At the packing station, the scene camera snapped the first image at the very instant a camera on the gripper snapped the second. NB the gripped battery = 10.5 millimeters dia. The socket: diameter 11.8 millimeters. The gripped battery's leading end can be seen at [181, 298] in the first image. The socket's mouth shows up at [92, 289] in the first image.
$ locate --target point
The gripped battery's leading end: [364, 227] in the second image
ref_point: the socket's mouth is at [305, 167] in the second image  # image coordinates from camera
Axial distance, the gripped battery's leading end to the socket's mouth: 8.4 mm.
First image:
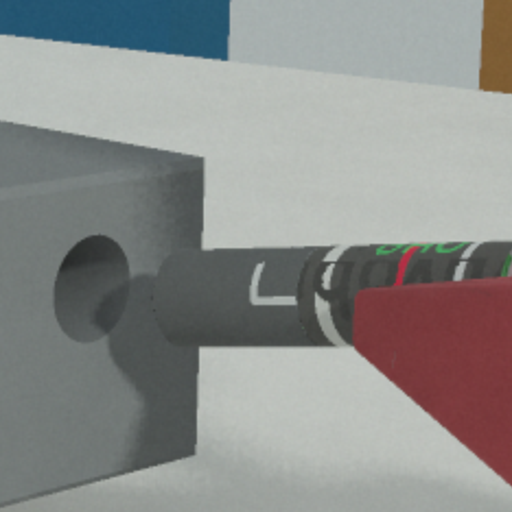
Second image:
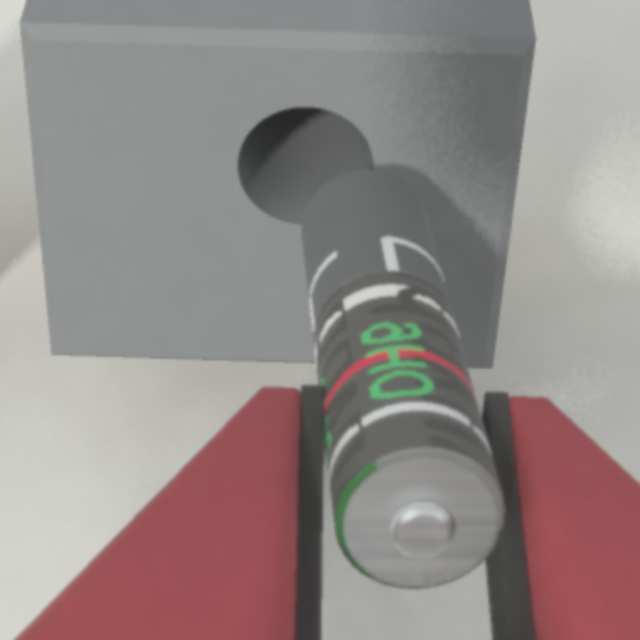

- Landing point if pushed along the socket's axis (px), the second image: [363, 173]

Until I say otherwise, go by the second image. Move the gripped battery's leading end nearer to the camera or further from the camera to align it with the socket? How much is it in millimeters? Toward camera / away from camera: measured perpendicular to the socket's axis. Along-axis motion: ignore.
Nearer, 0.5 mm
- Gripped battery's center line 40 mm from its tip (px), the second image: [413, 488]
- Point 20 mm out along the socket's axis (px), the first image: [232, 321]
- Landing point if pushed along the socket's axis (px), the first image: [124, 286]

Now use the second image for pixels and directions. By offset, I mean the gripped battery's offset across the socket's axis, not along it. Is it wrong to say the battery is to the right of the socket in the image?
No

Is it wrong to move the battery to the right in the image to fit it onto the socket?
Yes

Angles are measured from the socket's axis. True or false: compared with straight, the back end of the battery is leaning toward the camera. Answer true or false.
true

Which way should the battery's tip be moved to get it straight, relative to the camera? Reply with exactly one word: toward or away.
toward
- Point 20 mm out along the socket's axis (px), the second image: [301, 305]

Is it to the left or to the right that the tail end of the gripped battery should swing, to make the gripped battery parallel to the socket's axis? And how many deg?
Left, 3.8°
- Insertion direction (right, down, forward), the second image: [0.02, -0.68, 0.73]
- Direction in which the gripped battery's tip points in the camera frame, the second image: [-0.04, -0.55, 0.83]
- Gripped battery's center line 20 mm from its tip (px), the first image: [332, 296]
